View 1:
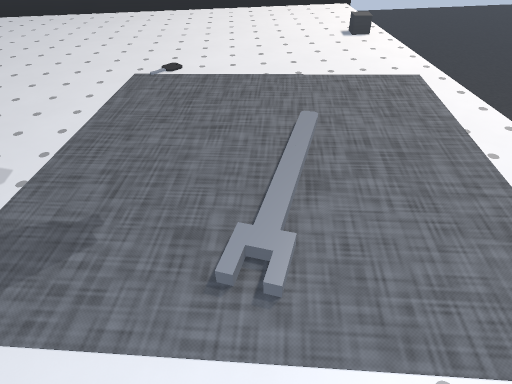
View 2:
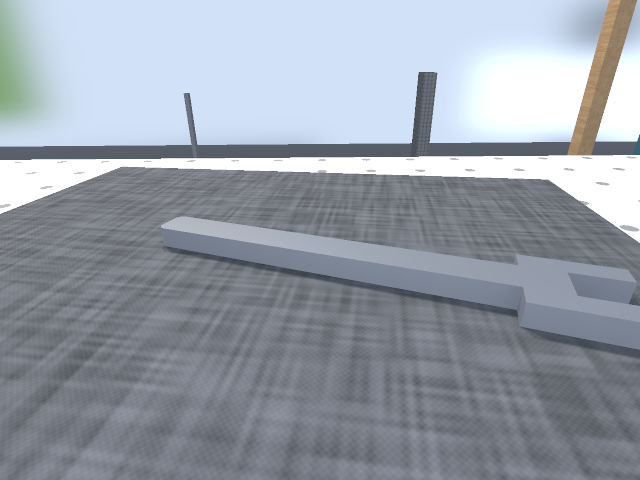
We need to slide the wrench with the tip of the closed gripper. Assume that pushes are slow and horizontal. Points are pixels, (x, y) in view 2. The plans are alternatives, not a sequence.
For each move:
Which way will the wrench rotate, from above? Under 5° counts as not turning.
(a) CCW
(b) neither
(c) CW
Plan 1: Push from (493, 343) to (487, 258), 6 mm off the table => a
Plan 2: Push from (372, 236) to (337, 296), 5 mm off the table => a
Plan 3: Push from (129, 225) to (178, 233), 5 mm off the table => b
